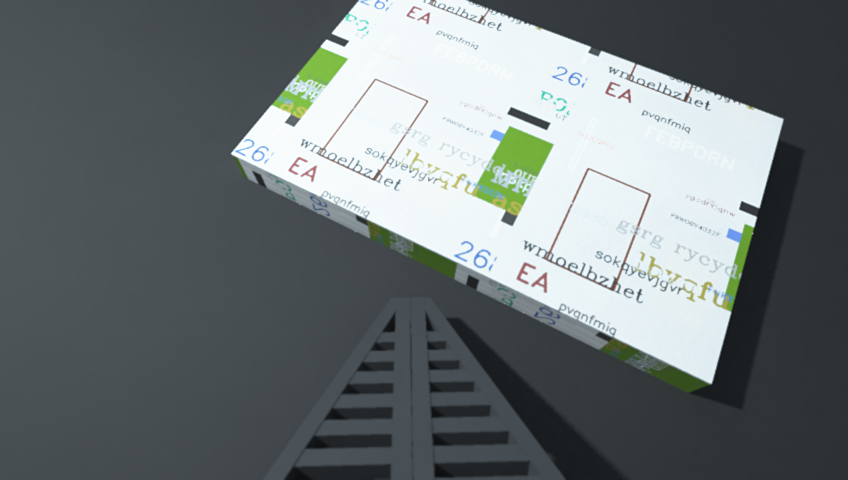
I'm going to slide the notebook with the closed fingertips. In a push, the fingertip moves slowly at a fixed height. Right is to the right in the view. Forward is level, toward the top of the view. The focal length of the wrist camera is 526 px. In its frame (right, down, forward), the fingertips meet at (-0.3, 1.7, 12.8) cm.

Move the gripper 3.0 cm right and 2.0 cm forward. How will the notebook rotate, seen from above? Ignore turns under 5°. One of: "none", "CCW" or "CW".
CCW
